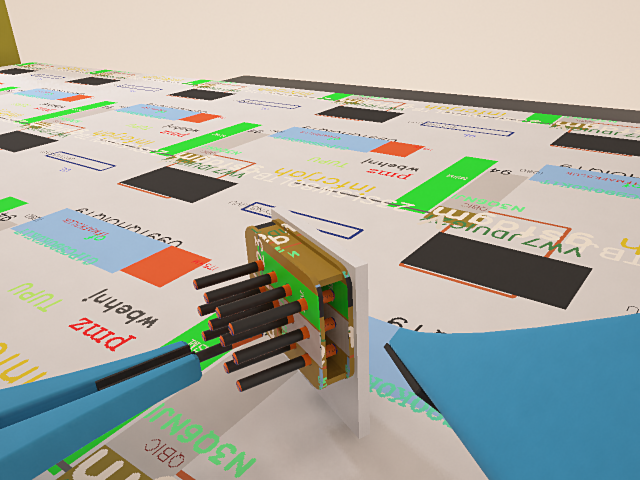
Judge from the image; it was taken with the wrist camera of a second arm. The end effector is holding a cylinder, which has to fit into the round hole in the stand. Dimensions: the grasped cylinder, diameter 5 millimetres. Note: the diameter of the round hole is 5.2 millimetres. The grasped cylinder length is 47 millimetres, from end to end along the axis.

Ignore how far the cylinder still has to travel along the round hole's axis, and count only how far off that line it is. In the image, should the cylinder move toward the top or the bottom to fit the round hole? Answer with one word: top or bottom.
bottom
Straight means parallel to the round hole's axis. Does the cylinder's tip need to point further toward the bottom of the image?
Yes
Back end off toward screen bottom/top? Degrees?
Toward screen bottom, 3°
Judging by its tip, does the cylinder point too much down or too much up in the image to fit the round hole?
up
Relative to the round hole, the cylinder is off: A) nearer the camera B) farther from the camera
B
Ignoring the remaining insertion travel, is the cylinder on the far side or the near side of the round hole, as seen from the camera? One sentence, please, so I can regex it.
It is on the far side.
